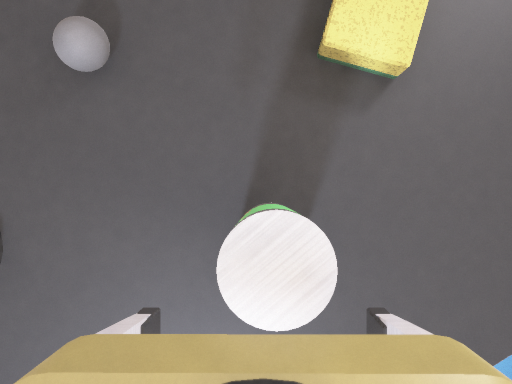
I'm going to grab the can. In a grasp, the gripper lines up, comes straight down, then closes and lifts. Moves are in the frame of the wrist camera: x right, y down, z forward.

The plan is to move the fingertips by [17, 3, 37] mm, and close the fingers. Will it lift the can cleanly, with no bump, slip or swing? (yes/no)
no

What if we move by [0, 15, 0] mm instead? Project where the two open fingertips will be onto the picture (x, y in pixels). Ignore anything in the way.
[160, 362] and [366, 363]

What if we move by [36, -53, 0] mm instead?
[243, 205] and [449, 204]
